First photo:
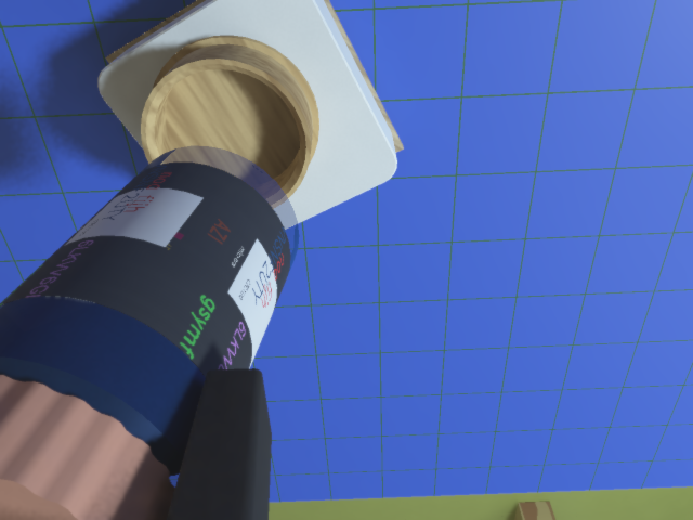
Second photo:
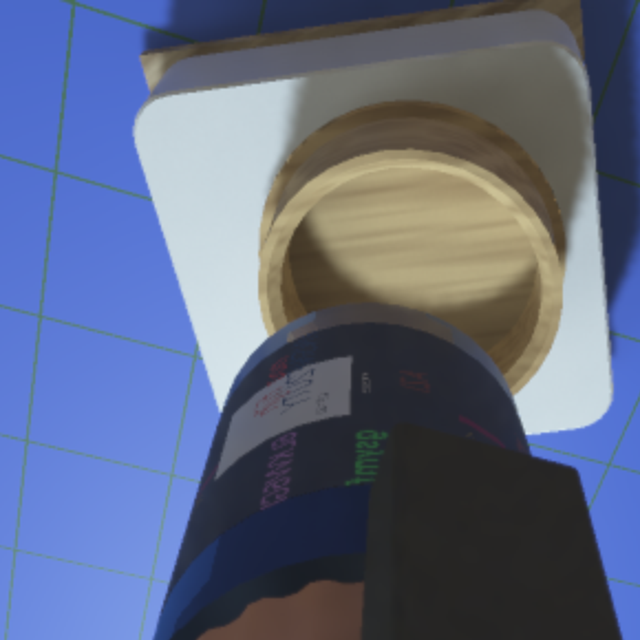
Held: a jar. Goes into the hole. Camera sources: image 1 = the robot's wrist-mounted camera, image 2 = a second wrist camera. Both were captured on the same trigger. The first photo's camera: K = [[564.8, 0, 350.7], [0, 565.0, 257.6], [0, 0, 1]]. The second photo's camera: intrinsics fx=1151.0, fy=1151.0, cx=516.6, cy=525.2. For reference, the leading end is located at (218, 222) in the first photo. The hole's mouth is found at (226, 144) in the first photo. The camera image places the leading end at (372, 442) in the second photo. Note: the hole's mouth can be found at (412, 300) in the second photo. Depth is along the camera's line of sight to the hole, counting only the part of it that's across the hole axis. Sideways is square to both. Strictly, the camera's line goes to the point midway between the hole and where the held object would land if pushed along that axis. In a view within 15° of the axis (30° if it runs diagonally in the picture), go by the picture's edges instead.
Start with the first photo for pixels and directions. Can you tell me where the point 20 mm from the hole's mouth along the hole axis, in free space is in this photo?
(214, 173)
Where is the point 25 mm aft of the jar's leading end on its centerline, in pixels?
(178, 280)
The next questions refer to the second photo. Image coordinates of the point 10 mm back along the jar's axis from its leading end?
(372, 472)
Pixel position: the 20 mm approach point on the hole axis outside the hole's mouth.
(409, 356)
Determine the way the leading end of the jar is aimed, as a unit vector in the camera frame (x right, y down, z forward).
[-0.11, -0.46, 0.88]
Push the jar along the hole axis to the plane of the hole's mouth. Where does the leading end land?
(384, 316)
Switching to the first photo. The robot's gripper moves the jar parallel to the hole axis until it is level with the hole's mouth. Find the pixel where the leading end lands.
(242, 155)
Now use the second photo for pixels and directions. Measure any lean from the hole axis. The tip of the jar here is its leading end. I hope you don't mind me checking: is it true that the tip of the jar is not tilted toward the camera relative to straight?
Yes
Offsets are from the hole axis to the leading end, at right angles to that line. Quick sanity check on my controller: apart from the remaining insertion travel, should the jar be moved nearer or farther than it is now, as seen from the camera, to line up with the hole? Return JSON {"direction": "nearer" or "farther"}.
{"direction": "nearer"}
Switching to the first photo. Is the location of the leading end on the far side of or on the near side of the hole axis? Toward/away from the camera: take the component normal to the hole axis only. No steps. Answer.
far side
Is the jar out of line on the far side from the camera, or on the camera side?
On the far side from the camera, 1.3 mm.
